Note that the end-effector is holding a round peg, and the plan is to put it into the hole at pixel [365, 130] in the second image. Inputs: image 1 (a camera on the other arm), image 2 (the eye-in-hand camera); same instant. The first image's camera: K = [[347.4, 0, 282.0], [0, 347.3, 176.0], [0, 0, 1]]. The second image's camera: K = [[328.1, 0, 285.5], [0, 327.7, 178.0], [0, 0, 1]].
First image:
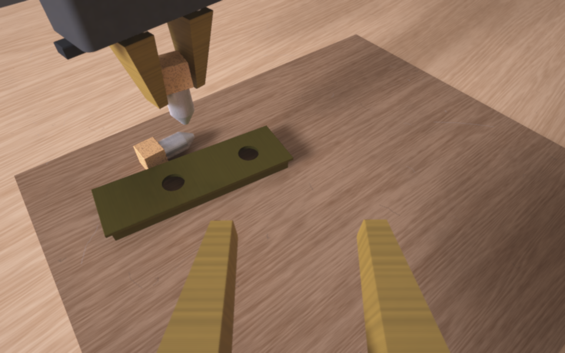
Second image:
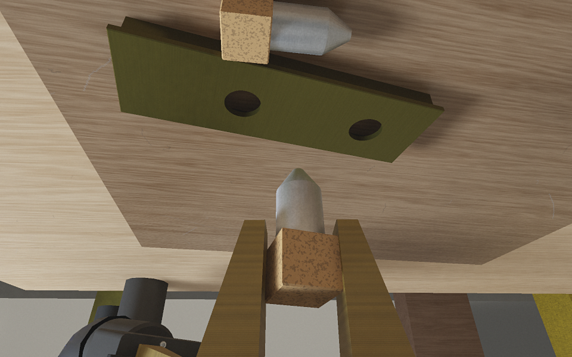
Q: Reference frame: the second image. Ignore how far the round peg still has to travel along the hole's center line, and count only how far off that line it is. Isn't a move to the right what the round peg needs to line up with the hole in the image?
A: Yes

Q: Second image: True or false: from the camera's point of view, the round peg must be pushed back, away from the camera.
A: True

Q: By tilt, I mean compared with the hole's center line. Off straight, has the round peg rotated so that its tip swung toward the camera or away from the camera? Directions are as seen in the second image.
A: Away from the camera

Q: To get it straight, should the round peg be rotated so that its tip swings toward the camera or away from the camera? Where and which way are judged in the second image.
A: Toward the camera
